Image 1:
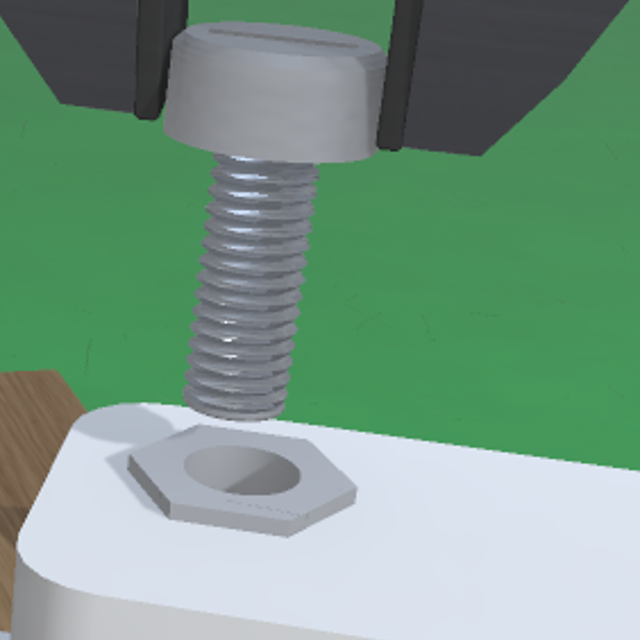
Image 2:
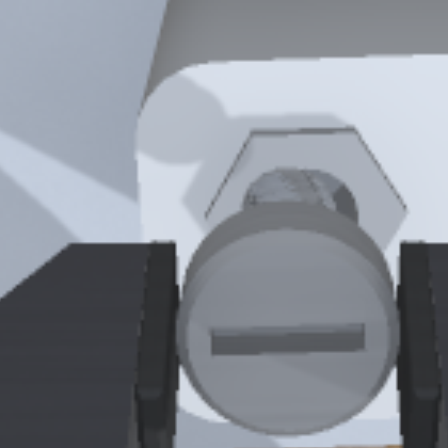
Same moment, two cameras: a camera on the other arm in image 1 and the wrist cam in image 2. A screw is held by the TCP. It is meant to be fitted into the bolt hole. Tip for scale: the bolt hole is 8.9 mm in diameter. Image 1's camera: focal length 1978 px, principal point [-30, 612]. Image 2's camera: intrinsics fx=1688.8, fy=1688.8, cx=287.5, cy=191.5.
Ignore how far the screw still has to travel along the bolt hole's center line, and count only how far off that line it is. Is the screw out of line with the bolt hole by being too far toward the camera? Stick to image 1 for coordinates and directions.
No
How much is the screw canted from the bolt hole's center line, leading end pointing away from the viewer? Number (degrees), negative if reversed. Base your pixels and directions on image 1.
-4
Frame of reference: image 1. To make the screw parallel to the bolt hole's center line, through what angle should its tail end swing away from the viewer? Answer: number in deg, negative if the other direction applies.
-4
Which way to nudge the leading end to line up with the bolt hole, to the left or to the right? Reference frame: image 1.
Right
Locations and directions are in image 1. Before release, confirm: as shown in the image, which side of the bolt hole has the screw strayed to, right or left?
Left
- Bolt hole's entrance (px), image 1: [242, 469]
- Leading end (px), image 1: [233, 405]
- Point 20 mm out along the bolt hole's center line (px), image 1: [276, 213]
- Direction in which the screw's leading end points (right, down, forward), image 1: [-0.07, 0.90, 0.43]
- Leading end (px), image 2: [288, 211]
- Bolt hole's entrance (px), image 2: [306, 217]
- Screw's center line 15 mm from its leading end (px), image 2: [288, 276]
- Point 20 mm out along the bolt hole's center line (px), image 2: [308, 321]
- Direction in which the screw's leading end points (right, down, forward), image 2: [0.00, -0.31, 0.95]
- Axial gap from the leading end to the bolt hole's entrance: 4 mm
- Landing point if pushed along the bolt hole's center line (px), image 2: [288, 192]
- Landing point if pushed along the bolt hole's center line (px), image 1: [226, 455]
